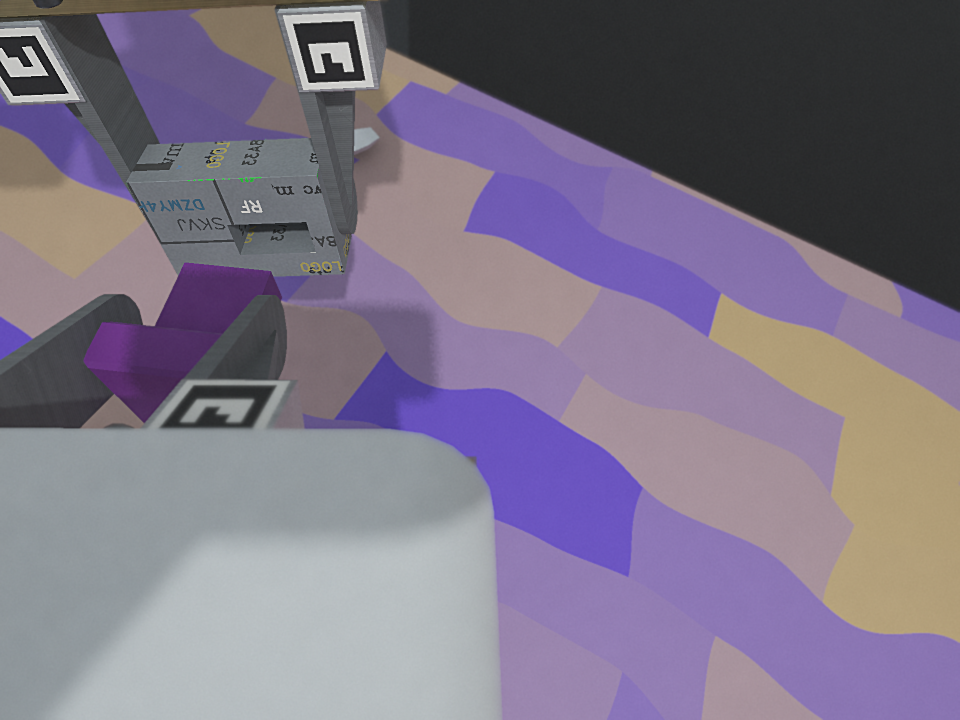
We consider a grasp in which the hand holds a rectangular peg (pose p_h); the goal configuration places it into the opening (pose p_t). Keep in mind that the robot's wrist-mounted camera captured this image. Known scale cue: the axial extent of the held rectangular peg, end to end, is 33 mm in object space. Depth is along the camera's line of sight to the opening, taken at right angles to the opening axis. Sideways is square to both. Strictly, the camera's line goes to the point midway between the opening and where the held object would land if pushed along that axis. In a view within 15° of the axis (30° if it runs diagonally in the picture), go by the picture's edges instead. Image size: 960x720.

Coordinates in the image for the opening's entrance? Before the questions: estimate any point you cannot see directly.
(272, 238)

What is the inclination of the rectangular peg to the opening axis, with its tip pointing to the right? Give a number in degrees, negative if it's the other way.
3

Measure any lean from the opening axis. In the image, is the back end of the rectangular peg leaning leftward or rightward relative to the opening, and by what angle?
Leftward, 3°

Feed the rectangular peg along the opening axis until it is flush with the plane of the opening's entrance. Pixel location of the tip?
(255, 219)

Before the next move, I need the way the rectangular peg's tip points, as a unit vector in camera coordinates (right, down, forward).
[0.12, -0.85, 0.52]

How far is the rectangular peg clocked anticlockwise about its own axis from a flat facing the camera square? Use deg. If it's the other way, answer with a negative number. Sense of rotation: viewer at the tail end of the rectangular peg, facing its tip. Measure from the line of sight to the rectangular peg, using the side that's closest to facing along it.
30

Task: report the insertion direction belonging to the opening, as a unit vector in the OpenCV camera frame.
[-0.01, -0.78, 0.63]

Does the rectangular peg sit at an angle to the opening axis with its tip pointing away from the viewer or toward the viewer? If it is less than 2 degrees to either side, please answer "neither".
Toward

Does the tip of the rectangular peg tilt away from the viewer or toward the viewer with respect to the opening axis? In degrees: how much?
Toward, 10 degrees

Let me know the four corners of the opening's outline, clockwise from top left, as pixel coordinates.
(227, 225), (306, 222), (315, 252), (240, 254)

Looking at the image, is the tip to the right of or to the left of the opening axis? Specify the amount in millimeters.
Left, 5 mm

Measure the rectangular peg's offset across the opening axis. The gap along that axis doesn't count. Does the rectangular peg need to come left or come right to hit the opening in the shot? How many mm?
Right, 5 mm

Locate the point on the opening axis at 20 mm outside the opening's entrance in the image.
(255, 294)

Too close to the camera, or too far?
Too close.

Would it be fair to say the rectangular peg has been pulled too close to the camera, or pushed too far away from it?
pulled

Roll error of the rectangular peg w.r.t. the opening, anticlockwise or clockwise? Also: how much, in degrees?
Clockwise, 3 degrees

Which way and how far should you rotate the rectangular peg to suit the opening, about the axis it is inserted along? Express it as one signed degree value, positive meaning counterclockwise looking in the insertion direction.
+3°

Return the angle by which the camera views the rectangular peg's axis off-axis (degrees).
58 degrees

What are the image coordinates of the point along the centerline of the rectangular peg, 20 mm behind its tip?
(203, 354)

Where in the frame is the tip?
(234, 280)

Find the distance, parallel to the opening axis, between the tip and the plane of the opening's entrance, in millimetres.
22 mm
